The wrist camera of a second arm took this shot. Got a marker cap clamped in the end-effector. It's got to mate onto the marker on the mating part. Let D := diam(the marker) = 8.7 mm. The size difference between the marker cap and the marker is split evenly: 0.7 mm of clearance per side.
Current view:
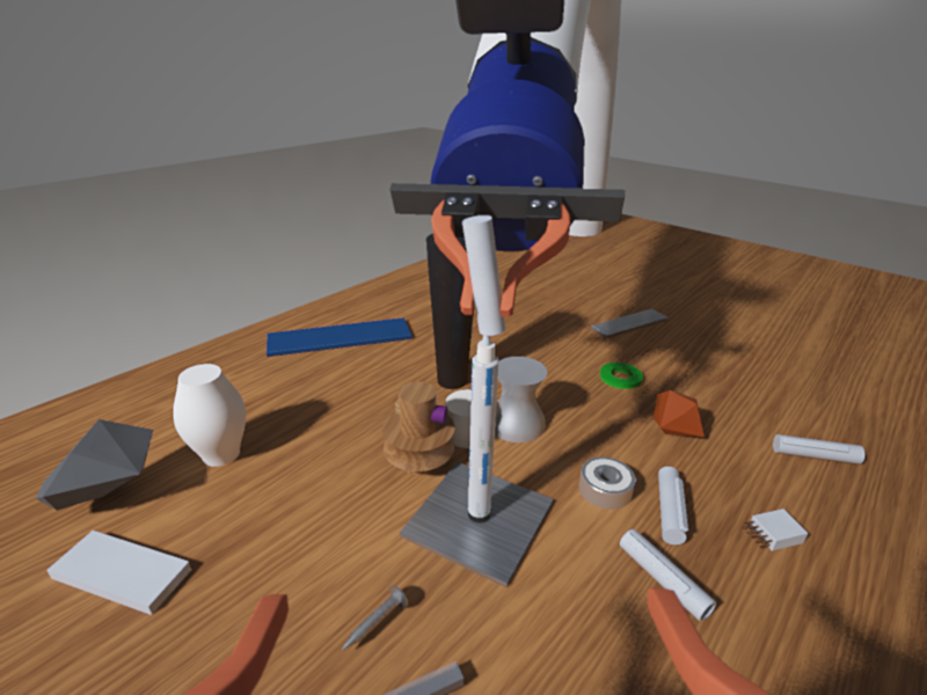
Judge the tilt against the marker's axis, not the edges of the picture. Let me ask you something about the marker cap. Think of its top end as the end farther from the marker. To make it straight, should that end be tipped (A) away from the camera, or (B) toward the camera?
B
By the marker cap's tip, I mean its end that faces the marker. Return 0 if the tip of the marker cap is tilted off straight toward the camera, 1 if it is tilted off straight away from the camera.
0
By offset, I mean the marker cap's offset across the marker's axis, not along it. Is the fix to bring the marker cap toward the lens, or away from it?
Away from the lens, 3 mm.
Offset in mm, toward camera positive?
3 mm
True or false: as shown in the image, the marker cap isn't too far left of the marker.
True
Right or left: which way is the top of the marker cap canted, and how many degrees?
Left, 10 degrees
